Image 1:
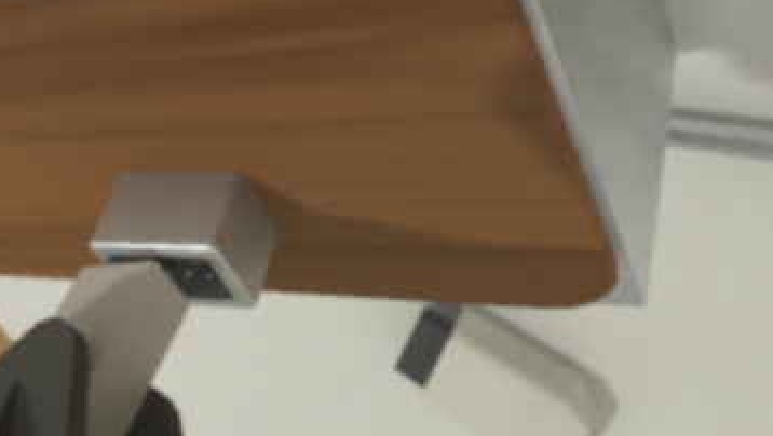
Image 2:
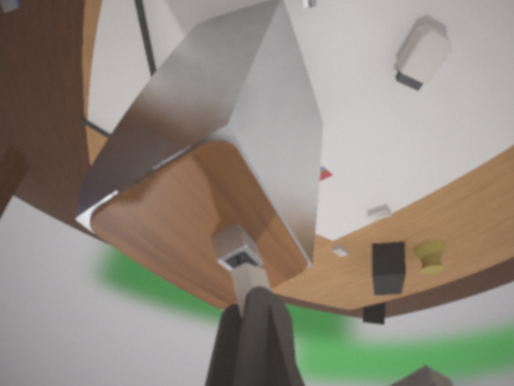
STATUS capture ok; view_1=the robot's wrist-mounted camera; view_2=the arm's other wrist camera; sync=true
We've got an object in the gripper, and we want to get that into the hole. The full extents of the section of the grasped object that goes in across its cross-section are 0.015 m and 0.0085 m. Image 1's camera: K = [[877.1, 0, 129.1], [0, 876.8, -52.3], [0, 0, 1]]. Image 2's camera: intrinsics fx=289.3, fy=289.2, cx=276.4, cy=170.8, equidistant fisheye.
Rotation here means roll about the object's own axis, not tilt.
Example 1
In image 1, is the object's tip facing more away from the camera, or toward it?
Away

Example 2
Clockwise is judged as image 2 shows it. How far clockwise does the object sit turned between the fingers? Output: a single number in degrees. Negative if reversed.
8

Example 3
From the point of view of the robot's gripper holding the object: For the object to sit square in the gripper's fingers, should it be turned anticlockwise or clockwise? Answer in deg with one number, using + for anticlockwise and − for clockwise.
8

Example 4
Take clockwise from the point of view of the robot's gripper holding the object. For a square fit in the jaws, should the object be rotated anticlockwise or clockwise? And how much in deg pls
8 deg anticlockwise
